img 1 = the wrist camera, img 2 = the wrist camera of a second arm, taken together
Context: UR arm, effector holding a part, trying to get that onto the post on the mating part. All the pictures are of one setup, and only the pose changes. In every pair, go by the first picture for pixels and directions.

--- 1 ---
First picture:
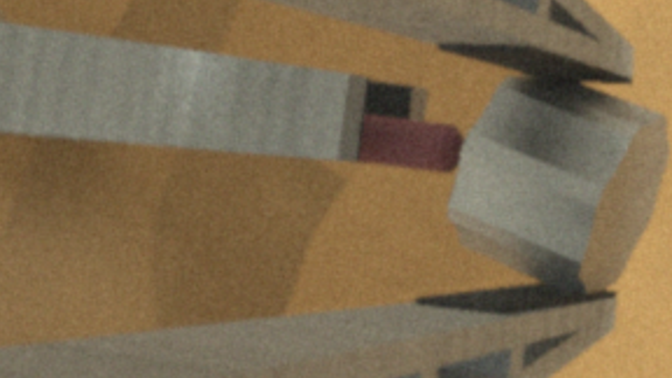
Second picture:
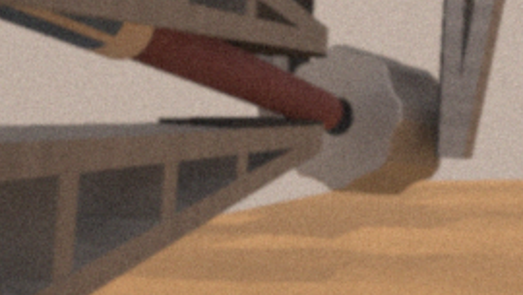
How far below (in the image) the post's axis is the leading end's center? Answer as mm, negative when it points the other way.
+0.1
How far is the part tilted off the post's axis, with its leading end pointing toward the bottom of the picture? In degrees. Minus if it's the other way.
-14
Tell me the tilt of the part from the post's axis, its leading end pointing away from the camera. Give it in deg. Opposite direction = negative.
+3
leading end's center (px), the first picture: [499, 155]
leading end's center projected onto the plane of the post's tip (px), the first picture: [457, 150]

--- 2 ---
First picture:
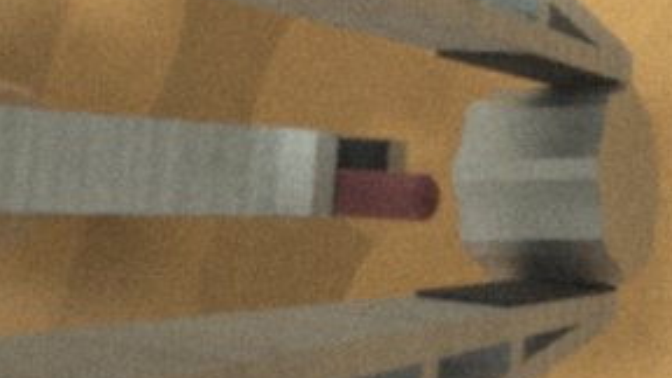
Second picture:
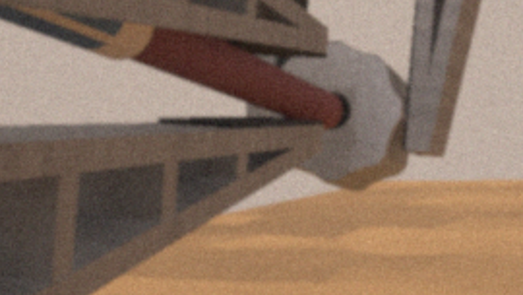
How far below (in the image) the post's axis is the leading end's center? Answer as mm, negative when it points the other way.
-1.9
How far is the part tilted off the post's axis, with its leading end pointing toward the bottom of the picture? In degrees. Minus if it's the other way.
+4
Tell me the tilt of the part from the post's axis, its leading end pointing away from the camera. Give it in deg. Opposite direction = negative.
-1
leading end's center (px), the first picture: [493, 184]
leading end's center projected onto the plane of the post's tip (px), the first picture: [428, 181]

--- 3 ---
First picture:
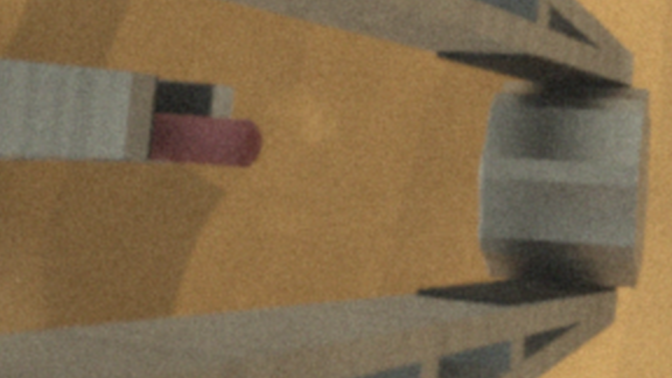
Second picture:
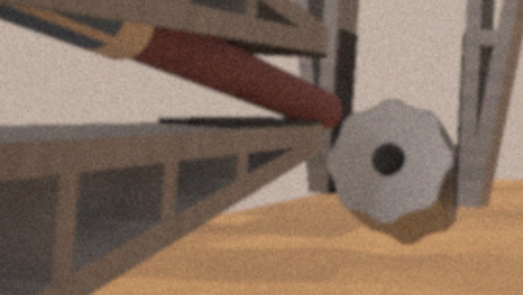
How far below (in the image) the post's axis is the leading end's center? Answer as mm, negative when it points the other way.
+1.9
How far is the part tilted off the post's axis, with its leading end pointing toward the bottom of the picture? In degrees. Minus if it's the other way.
+1
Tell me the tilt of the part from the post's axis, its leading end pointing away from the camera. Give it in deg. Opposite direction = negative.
-11
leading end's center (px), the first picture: [497, 178]
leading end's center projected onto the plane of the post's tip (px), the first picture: [270, 161]
